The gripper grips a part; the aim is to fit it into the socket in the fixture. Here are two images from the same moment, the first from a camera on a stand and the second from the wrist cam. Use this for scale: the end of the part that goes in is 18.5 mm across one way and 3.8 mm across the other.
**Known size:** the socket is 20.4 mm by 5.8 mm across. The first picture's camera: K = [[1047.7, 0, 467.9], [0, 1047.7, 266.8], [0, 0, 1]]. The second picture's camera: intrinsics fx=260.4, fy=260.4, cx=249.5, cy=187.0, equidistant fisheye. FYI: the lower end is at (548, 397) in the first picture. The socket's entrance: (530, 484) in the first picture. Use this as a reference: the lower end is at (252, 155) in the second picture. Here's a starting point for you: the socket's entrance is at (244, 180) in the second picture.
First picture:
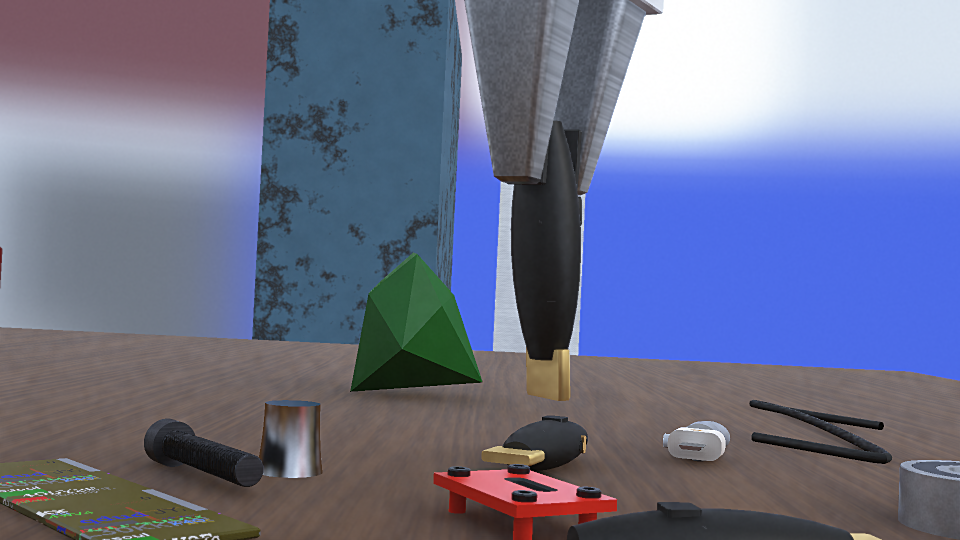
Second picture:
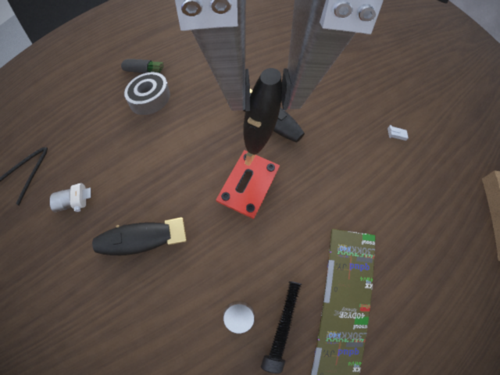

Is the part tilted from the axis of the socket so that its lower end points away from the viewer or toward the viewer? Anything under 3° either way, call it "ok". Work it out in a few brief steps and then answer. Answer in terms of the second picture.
If it were straight, the part would be seen about 30° from end-on
It's seen about 29° from end-on
Its top leans 30 - 29 = 1° toward the viewer, so its lower end points away from the viewer
Answer: ok
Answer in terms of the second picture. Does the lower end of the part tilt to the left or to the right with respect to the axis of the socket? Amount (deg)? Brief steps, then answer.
Lower end at (252, 155)
50 mm back along its center line: (262, 110)
If it were straight, that would be at (256, 107)
The difference has a component of 6.6 px to the right
At about 1.9 px/mm, that's 6.6 / 1.9 = 3.5 mm
Its top leans asin(3.5 / 50) = 4° that way, so its lower end points to the left
Answer: Left, 4°
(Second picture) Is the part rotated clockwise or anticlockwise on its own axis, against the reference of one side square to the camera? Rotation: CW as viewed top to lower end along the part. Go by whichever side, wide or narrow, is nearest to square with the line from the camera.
Clockwise
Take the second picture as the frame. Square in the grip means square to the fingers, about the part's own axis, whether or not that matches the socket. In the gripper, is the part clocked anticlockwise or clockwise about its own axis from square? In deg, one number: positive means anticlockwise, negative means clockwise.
-29
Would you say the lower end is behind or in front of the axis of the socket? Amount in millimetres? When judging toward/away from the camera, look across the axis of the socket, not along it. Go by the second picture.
Behind, 8.0 mm
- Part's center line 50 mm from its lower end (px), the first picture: (545, 216)
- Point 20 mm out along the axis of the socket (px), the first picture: (533, 413)
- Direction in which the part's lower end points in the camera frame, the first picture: [0.02, 1.00, 0.01]
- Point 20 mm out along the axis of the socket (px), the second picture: (244, 168)
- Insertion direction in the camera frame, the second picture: [-0.03, 0.39, 0.92]
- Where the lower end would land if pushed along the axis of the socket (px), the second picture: (251, 171)
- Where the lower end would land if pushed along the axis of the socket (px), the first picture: (543, 490)
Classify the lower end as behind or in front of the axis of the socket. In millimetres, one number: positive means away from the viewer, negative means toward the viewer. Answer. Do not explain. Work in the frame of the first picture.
-8.5
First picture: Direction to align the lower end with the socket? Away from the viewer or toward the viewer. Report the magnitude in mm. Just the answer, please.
Away, 8.5 mm
